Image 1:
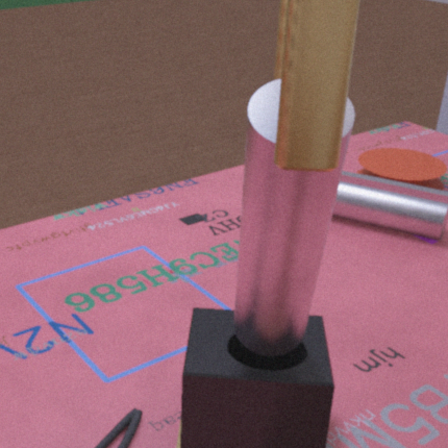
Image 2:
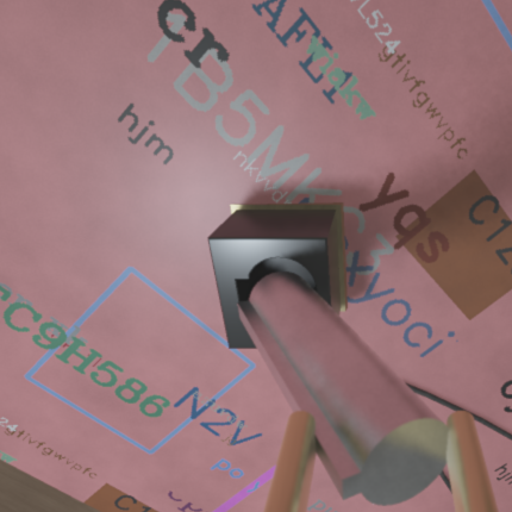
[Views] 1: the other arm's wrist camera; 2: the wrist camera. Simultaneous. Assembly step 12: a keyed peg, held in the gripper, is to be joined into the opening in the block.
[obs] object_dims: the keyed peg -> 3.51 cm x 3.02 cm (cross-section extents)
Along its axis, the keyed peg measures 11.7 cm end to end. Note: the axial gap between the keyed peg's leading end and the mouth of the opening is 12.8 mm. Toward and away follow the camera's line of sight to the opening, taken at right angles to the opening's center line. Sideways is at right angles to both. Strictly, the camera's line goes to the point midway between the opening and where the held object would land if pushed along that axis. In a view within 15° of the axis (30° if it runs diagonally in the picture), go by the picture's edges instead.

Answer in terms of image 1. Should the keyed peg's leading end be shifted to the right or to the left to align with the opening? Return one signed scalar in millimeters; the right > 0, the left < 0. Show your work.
Tip at (269, 324), opening at (266, 347)
Gap along the axis ≈ 12.8 mm
Pushed straight in, it lands at (267, 350)
Its miss has a component of 0.5 px to the right
Scale that way ≈ 2.33 px/mm
Offset = 0.5 / 2.33 = 0.2 mm
Final answer: -0.2
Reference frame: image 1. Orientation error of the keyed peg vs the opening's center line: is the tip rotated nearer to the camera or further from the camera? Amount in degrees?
Further, 28°
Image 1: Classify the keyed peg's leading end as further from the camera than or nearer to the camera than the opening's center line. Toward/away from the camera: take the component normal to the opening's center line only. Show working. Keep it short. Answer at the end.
Image 1: tip at (269, 324), opening at (266, 347)
Image 2: tip at (281, 301), opening at (281, 290)
Let g be the gap along the axis, d the offset away from image 1's camera, and s the offset to the right in image 1
s ≈ 0.2 mm
In image 1 it looks 9.7 mm out along the axis: 0.85 g + 0.53 d = 9.7
In image 2 it looks 1.8 mm across the axis (right is positive): -0.91 d - 0.4 s = 1.8
Solving: g = 12.7 mm, d = -2.1 mm
Final answer: Nearer
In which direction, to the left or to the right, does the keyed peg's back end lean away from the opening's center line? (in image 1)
Right
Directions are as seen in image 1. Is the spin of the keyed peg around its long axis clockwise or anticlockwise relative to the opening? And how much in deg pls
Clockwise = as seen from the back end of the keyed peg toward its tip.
0°
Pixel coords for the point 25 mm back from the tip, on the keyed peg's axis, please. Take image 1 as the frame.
(274, 291)
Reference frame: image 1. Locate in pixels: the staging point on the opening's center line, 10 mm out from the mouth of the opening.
(268, 327)
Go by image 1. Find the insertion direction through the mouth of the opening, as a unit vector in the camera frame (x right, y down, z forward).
[-0.02, 0.89, 0.46]
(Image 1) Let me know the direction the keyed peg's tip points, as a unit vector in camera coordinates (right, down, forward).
[0.03, 0.57, 0.82]
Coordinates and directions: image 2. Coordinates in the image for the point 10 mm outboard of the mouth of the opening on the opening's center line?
(277, 299)
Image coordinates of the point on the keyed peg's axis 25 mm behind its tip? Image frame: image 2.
(298, 323)
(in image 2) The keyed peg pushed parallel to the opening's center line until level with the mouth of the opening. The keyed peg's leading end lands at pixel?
(285, 290)
